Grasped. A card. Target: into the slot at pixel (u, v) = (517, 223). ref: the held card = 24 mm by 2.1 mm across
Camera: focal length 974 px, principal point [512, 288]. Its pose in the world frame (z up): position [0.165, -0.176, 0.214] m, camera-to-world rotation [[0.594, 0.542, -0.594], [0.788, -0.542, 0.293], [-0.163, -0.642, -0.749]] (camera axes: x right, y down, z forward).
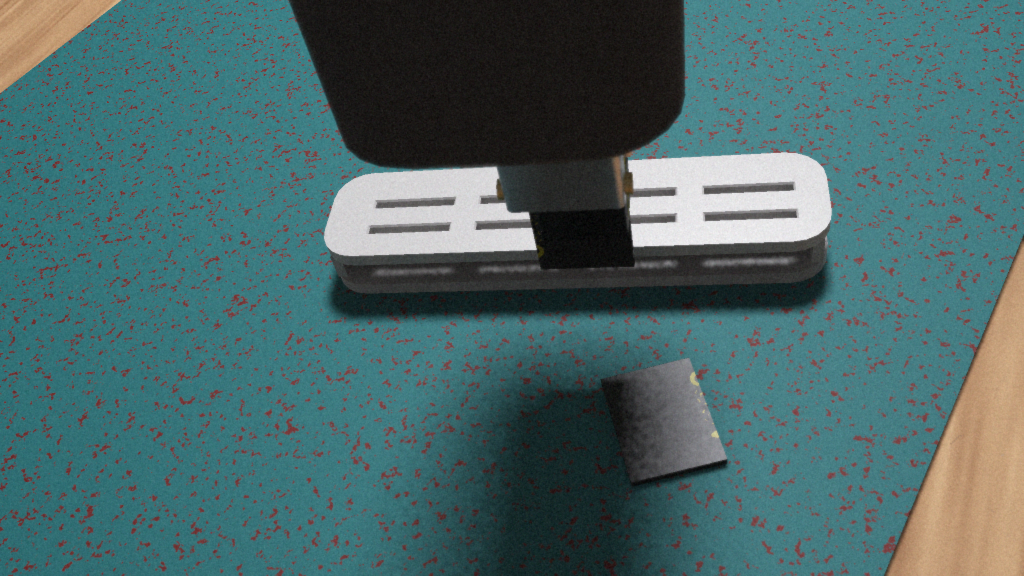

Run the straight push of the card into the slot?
No. Shift the card 16.4 mm to the left and 30.7 mm away from the viewer. Then guide it straight in.
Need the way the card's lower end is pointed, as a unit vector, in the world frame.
[0.00, 0.00, -1.00]
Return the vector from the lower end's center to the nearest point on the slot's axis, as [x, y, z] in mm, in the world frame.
[-34.8, 1.4, 0.0]
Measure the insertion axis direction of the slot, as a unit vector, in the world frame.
[0.00, 0.00, -1.00]
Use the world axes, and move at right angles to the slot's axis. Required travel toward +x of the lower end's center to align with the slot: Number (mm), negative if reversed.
-34.8
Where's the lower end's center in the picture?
[587, 265]
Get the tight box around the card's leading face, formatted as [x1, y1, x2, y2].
[540, 261, 634, 269]
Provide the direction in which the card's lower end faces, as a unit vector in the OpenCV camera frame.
[0.16, 0.64, 0.75]
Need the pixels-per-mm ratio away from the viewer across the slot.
2.5
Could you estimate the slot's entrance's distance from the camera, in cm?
27.9 cm
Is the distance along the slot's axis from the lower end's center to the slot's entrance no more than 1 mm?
No
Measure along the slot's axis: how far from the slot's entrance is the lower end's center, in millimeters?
11.0 mm
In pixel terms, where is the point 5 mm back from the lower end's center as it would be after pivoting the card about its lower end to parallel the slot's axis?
[585, 252]
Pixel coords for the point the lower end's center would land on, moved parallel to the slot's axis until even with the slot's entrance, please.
[591, 292]
